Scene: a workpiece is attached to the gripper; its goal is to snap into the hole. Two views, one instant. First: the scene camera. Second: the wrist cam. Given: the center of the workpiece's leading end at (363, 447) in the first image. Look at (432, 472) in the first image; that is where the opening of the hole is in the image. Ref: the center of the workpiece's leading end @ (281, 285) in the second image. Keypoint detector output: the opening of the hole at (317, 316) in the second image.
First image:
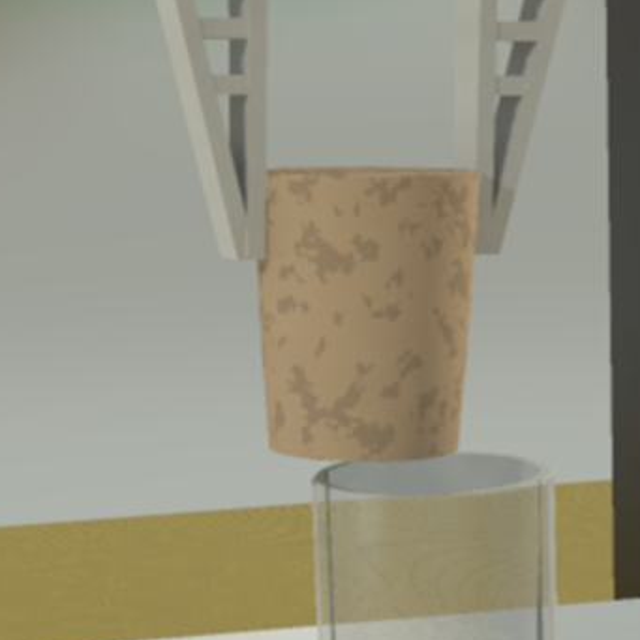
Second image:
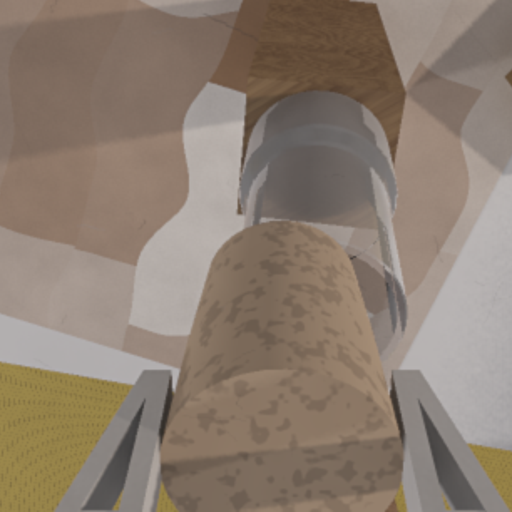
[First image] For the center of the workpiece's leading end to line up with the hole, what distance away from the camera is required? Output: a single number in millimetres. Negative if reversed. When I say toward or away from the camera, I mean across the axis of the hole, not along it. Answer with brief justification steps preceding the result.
The first image: leading end at (363, 447), hole at (432, 472)
The second image: leading end at (281, 285), hole at (317, 316)
Let g be the gap along the axis, d the offset away from the first image's camera, and s the offset to the right in the first image
s ≈ -9.2 mm
In the first image it looks 3.7 mm out along the axis: 0.98 g + 0.19 d = 3.7
In the second image it looks -5.0 mm out along the axis: 0.62 g - 0.72 d + 0.31 s = -5.0
Solving: g = 2.7 mm, d = 5.3 mm
Answer: -5.3
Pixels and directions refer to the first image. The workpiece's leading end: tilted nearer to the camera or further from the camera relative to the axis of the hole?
nearer
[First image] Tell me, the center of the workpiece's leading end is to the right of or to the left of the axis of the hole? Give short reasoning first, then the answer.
Leading end at (363, 447), hole at (432, 472)
Gap along the axis ≈ 2.8 mm
Pushed straight in, it lands at (364, 467)
Its miss has a component of 67.7 px to the left
Scale that way ≈ 7.35 px/mm
Offset = 67.7 / 7.35 = 9.2 mm
Answer: left
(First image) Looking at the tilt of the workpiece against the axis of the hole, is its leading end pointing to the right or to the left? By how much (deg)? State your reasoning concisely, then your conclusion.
Leading end at (363, 447)
30 mm back along its center line: (365, 227)
If it were straight, that would be at (355, 228)
The difference has a component of 10.0 px to the right
At about 7.44 px/mm, that's 10.0 / 7.44 = 1.3 mm
Its back end leans asin(1.3 / 30) = 2° that way, so its leading end points to the left
Answer: 2 degrees left
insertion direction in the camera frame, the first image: [0.04, 0.97, 0.23]
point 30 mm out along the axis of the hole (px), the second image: (316, 453)
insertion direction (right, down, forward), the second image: [0.05, -0.36, 0.93]
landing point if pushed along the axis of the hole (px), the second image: (281, 275)
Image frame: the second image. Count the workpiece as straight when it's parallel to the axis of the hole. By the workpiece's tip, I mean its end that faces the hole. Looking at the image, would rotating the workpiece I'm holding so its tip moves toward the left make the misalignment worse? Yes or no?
Yes
